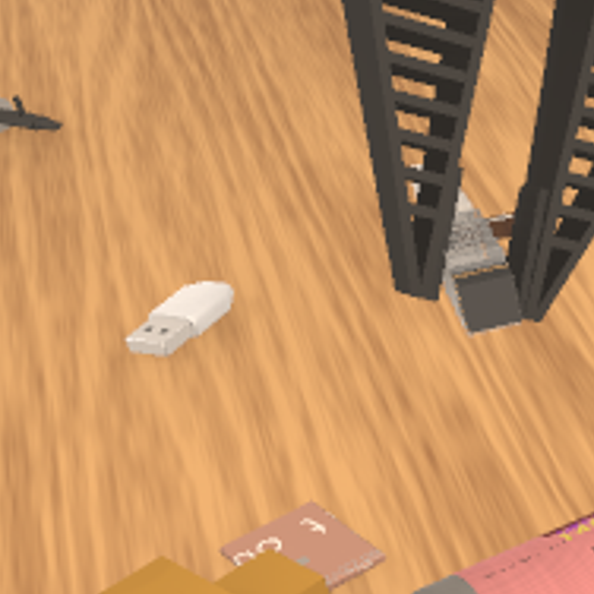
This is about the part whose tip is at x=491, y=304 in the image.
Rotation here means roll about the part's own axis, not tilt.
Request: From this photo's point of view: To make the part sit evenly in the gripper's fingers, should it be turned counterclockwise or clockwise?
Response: Clockwise
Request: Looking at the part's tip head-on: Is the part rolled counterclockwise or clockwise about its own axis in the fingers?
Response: Counterclockwise
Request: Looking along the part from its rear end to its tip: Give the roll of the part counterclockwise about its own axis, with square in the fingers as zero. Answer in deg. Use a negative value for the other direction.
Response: -27
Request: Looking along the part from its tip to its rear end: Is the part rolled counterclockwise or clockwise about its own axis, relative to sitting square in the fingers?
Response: Counterclockwise
